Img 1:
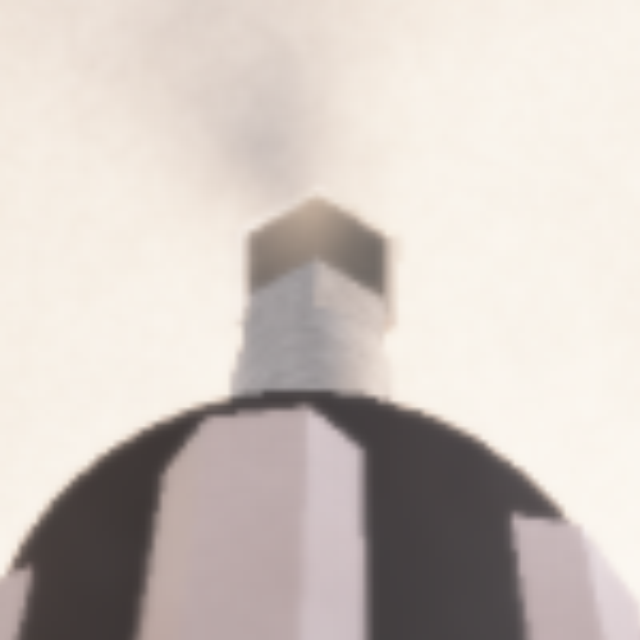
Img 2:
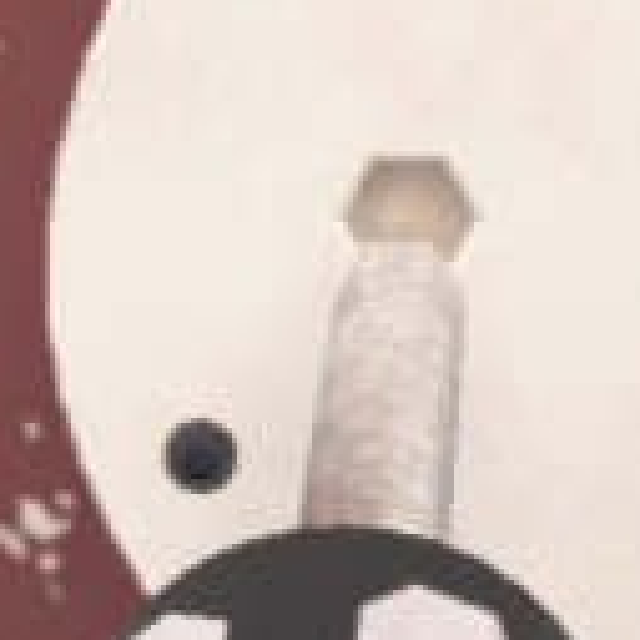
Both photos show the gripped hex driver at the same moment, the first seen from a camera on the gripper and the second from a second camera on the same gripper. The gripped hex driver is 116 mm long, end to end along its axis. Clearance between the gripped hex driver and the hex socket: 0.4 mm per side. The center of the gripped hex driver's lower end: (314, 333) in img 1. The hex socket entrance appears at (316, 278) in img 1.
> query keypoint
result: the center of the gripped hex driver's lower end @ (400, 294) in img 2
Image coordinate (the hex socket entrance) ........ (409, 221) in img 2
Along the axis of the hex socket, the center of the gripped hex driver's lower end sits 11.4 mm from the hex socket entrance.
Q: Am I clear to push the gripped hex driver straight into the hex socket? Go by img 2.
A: Yes. It's lined up and straight, so slide it straight in.
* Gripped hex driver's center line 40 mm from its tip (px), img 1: (306, 588)
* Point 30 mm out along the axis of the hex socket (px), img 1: (310, 438)
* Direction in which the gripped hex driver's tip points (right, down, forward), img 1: [0.02, -0.38, 0.92]
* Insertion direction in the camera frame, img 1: [0.02, -0.38, 0.92]
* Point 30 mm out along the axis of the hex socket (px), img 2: (385, 431)
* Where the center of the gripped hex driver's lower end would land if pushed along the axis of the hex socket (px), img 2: (409, 221)
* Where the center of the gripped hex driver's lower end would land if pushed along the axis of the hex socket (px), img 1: (316, 278)
